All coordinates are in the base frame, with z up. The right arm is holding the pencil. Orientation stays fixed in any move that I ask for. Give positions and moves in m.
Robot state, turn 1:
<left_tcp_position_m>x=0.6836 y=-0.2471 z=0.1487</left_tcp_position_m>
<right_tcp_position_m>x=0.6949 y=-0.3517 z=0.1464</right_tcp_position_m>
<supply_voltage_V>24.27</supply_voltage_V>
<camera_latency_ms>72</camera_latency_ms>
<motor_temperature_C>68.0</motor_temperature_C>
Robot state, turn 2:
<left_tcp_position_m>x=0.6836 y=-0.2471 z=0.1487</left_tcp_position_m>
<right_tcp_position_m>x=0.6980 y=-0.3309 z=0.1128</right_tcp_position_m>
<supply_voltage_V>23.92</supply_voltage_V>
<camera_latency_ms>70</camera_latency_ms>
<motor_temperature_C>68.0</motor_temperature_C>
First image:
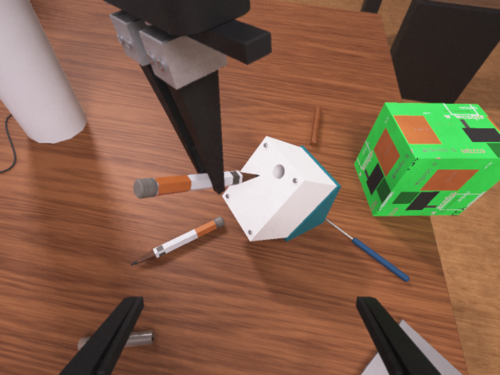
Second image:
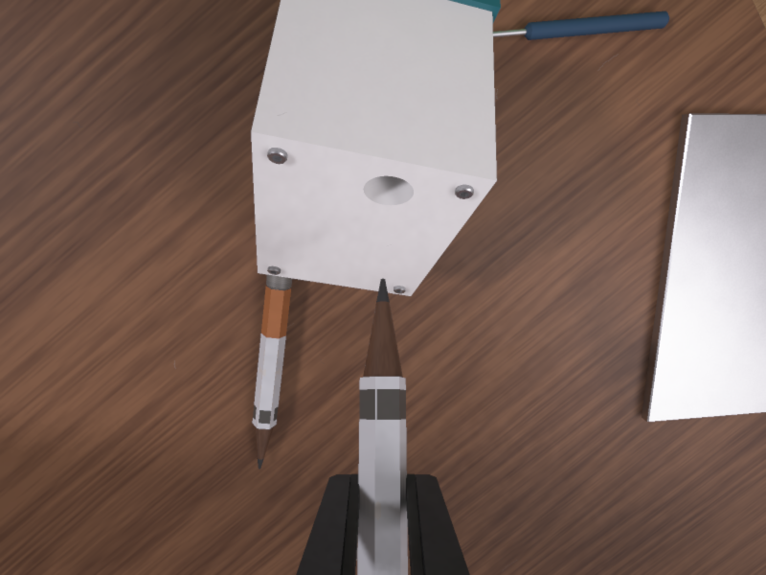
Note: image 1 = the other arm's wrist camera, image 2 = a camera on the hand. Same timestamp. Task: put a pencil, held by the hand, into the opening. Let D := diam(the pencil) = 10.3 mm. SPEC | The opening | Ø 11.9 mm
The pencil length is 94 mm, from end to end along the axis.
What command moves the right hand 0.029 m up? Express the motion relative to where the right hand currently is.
x=0.0000 y=0.0000 z=0.0290

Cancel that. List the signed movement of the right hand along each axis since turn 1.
x=0.0031 y=0.0208 z=-0.0336

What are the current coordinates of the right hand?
x=0.6980 y=-0.3309 z=0.1128
